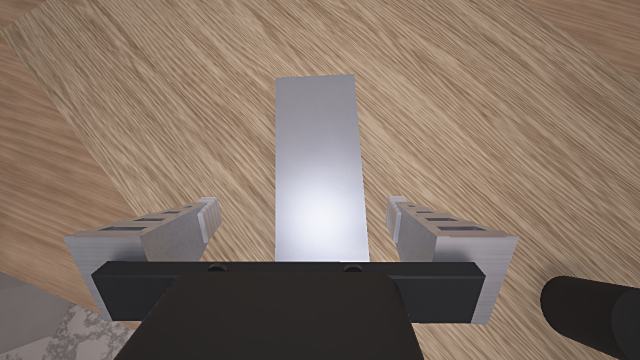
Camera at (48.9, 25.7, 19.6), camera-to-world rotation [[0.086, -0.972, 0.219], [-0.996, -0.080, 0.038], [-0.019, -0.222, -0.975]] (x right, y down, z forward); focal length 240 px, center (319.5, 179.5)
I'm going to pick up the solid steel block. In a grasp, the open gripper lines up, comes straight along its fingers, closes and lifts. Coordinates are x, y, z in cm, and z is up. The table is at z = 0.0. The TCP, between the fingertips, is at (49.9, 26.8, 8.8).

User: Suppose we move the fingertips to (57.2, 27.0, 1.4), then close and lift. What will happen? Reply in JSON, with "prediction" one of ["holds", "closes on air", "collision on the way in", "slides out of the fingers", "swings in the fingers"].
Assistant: {"prediction": "swings in the fingers"}

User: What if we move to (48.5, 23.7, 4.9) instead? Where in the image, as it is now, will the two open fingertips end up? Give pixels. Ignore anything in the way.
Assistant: (293, 245) and (420, 245)

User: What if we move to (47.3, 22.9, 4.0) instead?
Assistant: (306, 265) and (428, 266)

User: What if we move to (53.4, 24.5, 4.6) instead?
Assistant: (291, 165) and (406, 165)

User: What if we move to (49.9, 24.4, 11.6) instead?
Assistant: (253, 208) and (480, 208)

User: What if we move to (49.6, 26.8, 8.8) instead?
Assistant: (219, 217) and (385, 217)

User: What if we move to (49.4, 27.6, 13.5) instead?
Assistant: (108, 211) and (397, 210)

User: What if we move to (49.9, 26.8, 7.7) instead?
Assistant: (228, 212) and (379, 212)

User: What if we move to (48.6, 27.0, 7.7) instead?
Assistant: (220, 239) and (374, 239)
